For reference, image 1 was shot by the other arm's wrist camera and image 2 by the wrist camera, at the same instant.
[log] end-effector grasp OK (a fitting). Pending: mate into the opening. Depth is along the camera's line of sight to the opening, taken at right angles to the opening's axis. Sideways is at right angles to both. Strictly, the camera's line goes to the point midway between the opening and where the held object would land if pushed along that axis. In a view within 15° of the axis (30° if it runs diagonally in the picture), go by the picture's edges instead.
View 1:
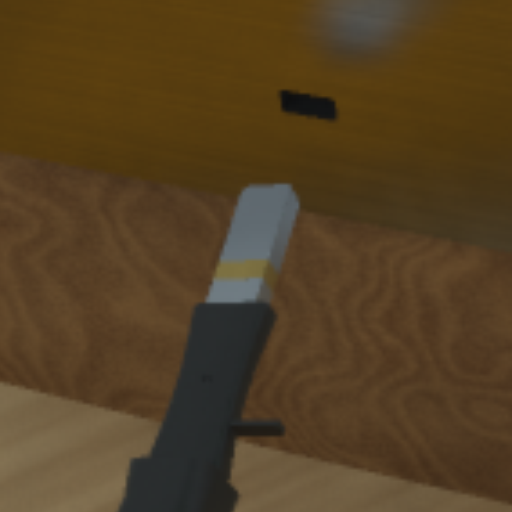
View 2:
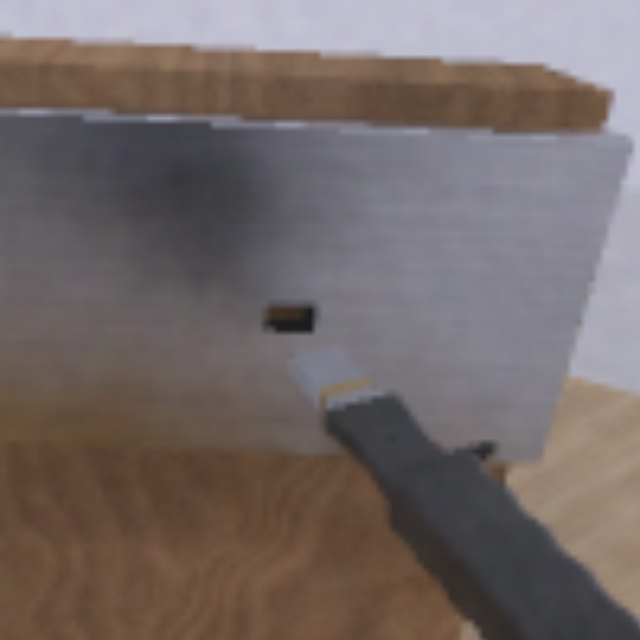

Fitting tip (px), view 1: (272, 192)
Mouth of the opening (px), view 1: (308, 105)
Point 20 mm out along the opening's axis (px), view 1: (233, 255)
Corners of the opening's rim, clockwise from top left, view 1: (278, 89), (335, 99), (337, 121), (282, 111)
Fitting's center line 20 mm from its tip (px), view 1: (217, 368)
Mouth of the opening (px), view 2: (290, 318)
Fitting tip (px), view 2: (313, 359)
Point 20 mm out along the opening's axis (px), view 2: (340, 375)
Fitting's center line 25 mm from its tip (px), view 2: (406, 463)
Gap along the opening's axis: 10.5 mm
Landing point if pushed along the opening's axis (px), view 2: (288, 330)
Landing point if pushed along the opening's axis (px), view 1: (310, 115)
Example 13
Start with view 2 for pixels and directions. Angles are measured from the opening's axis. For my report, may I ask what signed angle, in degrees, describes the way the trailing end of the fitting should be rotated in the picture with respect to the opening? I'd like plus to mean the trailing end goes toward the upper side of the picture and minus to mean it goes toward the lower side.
+4°
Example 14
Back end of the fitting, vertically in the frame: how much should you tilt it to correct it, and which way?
4°, up
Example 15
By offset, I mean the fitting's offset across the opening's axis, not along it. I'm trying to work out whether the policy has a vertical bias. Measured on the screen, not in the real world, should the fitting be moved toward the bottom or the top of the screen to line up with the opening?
Top
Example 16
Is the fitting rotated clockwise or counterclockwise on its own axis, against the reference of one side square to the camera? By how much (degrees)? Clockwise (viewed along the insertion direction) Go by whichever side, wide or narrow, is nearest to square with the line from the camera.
Hard to tell from this view: probably between 39 degrees clockwise and 6 degrees clockwise. A closer look or another angle would help.
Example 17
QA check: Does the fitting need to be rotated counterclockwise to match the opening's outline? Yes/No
No
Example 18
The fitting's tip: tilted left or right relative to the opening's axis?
Left
